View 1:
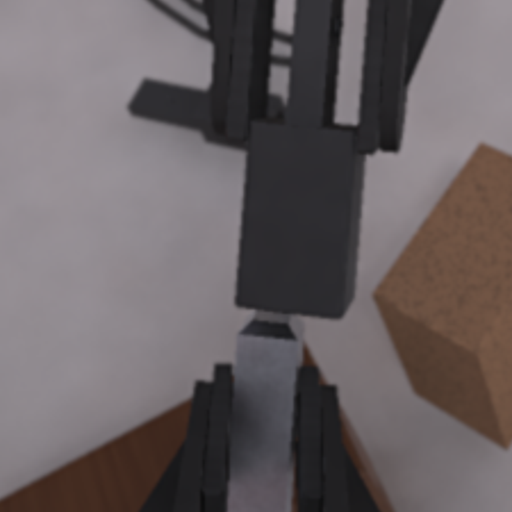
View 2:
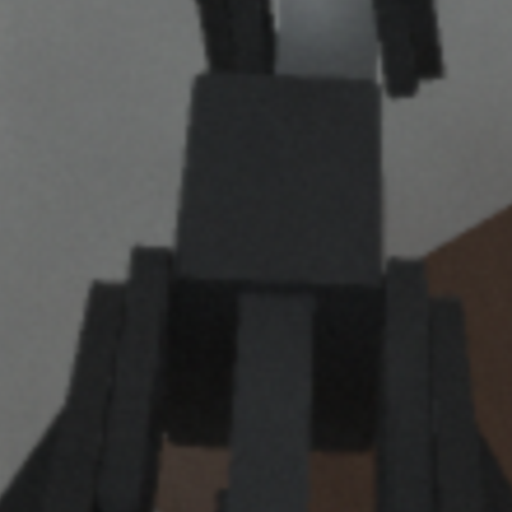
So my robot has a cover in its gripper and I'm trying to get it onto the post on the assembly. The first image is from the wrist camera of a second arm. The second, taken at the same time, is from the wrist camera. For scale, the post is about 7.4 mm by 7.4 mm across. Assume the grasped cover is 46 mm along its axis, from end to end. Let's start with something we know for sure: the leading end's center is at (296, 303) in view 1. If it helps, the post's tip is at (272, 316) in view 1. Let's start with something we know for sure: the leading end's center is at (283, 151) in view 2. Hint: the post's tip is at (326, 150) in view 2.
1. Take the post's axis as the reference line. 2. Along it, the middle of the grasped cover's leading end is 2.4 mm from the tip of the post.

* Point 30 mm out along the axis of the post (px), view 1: (290, 75)
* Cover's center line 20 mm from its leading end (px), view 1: (309, 139)
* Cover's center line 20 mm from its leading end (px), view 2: (274, 346)
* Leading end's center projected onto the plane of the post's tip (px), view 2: (284, 132)
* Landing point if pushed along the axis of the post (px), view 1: (294, 322)
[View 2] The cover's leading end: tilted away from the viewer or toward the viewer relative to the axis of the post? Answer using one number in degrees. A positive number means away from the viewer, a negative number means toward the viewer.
-4
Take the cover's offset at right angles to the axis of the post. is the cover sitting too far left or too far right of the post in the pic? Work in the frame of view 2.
too far left
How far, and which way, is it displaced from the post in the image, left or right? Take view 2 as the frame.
3.0 mm left
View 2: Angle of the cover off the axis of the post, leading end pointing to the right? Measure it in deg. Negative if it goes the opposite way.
0
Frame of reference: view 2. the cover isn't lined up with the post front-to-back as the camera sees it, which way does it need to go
back, away from the camera
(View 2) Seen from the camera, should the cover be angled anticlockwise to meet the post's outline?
Yes
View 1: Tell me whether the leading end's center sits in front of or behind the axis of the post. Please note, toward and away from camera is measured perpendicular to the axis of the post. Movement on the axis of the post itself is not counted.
In front
